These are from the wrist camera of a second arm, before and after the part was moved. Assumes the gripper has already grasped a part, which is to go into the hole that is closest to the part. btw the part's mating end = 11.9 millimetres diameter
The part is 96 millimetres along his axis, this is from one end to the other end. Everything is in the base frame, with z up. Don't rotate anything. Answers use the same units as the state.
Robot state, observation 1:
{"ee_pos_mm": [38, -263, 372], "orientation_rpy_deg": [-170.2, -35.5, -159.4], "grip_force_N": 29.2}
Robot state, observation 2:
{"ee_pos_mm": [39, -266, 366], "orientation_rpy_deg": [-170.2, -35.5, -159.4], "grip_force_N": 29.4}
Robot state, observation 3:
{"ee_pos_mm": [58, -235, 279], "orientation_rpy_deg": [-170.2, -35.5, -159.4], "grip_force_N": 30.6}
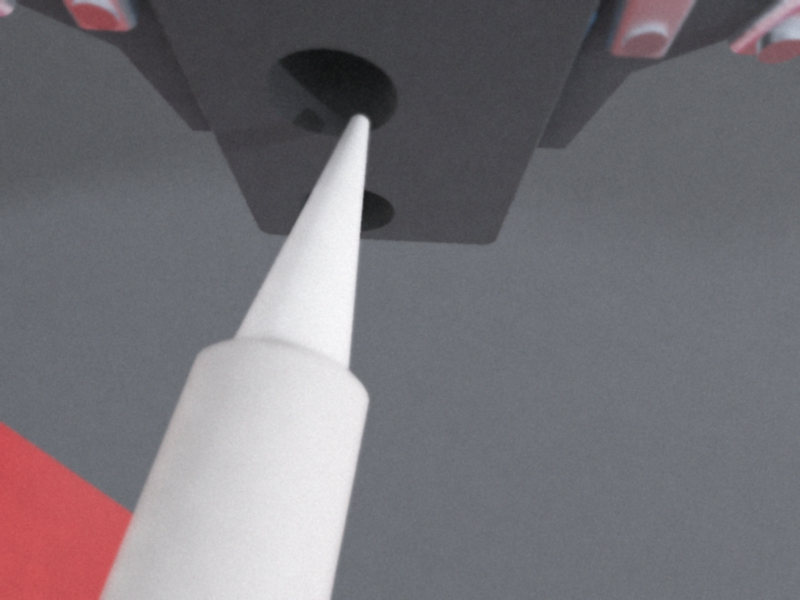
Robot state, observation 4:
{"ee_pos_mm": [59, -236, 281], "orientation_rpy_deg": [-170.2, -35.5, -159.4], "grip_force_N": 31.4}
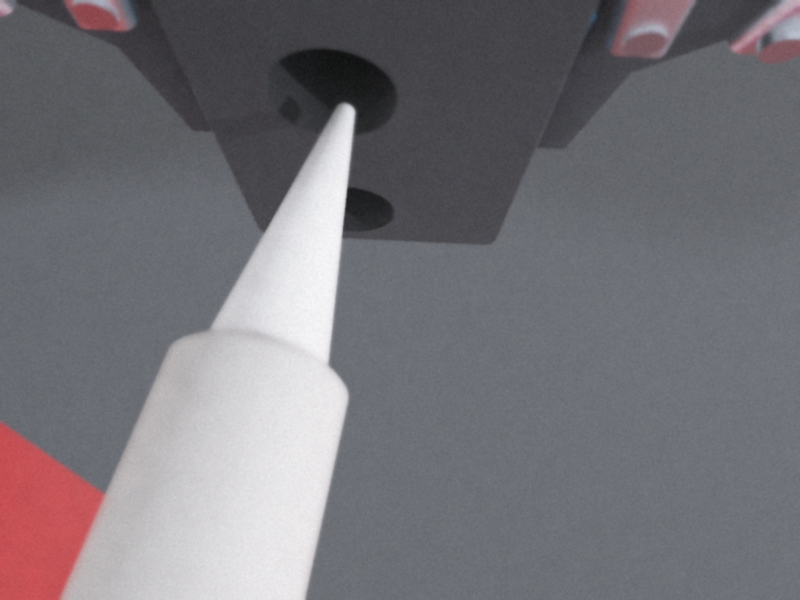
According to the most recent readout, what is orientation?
[-170.2, -35.5, -159.4]
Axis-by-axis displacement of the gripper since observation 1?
[21, 27, -91]
